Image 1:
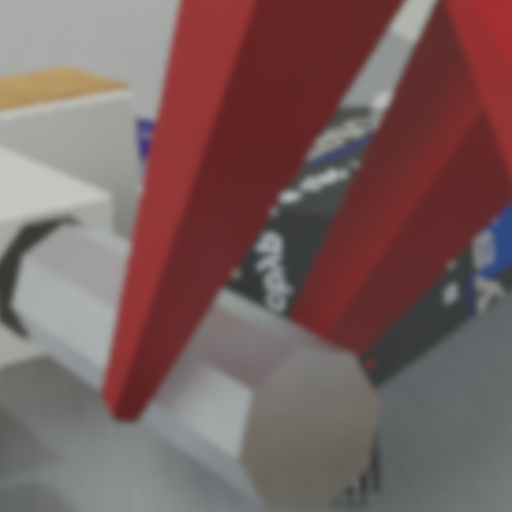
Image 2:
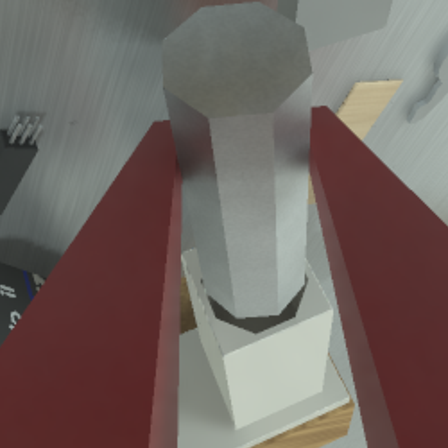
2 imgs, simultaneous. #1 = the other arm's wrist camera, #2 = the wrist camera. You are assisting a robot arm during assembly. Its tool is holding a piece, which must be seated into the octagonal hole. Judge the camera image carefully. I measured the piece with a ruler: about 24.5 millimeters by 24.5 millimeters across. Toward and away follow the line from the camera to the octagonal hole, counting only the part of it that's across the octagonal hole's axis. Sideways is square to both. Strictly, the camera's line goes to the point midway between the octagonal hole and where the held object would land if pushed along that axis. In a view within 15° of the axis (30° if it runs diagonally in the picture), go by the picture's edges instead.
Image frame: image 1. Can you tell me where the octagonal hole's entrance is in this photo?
(52, 280)
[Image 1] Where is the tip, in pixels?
(72, 287)
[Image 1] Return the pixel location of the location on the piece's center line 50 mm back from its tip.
(200, 364)
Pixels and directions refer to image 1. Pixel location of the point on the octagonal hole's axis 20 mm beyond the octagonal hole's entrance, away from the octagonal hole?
(95, 306)
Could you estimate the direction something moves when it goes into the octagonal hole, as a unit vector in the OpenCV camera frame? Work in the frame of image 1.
[-0.44, -0.02, 0.90]
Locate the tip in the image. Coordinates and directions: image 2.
(253, 269)
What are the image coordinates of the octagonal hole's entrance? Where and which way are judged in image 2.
(254, 280)
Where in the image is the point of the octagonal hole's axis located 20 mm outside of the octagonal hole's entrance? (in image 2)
(252, 246)
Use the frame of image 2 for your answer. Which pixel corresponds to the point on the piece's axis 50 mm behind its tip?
(243, 161)
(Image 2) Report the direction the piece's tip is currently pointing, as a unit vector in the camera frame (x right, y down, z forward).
[0.09, 0.63, 0.77]
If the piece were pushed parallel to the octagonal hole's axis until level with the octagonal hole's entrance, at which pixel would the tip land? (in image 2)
(254, 283)
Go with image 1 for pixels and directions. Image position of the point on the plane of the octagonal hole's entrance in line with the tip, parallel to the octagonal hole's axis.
(53, 276)
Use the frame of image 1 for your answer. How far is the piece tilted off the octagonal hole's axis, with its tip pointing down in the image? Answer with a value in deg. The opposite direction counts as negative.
0
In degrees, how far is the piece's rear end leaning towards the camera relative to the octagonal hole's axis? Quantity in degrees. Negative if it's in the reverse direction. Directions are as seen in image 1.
-1
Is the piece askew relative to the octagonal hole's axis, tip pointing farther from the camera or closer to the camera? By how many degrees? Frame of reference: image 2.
closer, 1 deg
